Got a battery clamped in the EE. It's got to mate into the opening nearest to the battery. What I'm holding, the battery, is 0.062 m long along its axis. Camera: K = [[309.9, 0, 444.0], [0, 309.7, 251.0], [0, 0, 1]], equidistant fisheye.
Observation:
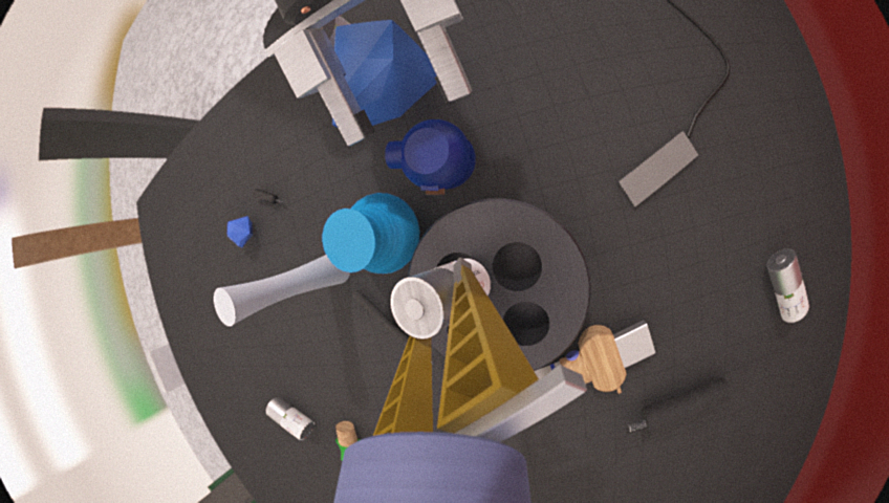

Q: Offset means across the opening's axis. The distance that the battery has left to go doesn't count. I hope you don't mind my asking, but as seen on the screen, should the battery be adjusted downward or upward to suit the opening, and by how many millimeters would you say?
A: Upward, 2.0 mm
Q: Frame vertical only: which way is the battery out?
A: Toward the bottom
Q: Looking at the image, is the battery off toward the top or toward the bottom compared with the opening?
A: It's off toward the bottom of the image.
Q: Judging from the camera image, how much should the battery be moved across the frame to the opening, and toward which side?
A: 8.8 mm toward the left
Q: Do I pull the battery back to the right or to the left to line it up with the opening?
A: left
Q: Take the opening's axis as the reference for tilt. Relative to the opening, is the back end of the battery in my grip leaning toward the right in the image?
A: No
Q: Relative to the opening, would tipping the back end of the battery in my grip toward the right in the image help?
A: Yes
